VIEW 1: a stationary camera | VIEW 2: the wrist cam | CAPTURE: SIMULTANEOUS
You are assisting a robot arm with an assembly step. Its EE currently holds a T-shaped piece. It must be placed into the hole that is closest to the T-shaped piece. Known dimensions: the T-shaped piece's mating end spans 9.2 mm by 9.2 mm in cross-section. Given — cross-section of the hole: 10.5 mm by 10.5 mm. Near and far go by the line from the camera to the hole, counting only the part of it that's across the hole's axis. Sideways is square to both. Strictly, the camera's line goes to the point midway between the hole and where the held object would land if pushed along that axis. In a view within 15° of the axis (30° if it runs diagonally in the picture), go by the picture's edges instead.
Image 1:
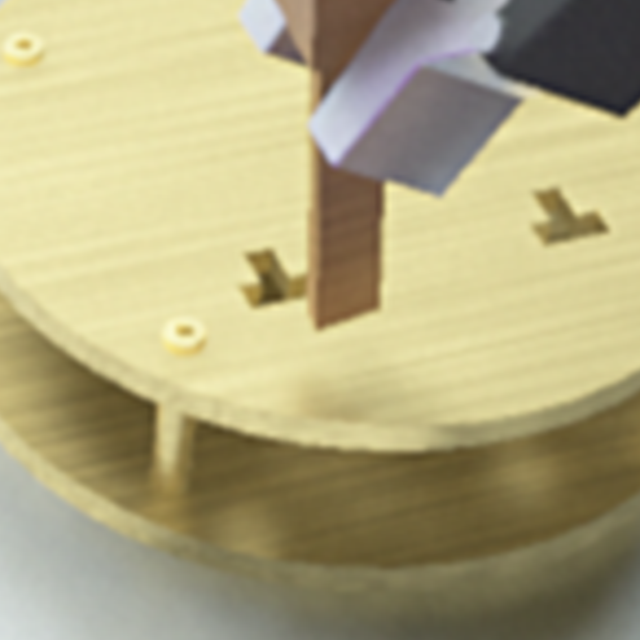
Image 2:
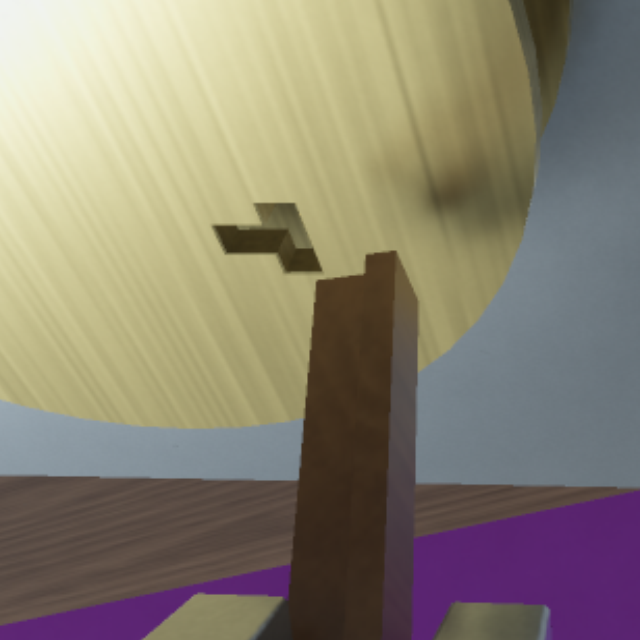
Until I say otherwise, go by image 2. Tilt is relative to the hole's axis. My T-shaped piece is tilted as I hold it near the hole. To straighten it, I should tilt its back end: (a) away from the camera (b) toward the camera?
b

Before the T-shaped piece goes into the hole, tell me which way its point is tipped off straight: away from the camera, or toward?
Toward
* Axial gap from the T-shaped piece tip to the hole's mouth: 8.6 mm
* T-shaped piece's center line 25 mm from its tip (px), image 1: (337, 174)
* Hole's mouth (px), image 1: (273, 275)
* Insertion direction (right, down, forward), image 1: [-0.10, 0.85, 0.52]
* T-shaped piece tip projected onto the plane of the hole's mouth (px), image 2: (384, 227)
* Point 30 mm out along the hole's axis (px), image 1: (294, 97)
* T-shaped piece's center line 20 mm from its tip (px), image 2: (354, 452)
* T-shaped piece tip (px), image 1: (334, 294)

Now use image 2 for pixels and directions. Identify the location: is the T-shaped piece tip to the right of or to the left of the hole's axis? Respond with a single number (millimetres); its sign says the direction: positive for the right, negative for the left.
11.4

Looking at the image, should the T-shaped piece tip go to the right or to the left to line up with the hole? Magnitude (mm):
11.4 mm left
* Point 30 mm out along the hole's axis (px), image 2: (159, 456)

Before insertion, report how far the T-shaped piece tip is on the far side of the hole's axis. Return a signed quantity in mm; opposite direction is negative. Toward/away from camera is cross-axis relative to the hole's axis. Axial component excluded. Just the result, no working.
-9.3

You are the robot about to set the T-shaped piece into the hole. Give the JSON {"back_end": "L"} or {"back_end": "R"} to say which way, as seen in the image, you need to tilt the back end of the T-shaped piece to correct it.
{"back_end": "L"}

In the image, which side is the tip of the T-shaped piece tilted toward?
Left
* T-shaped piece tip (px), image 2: (364, 282)
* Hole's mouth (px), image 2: (263, 240)
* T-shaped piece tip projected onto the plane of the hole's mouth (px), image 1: (328, 344)

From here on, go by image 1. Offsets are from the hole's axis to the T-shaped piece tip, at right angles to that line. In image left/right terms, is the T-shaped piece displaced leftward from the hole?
No

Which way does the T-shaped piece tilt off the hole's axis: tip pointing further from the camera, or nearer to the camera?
Further

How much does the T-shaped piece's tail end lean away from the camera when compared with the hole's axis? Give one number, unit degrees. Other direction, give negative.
-13

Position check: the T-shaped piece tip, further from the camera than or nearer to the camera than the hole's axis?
Nearer
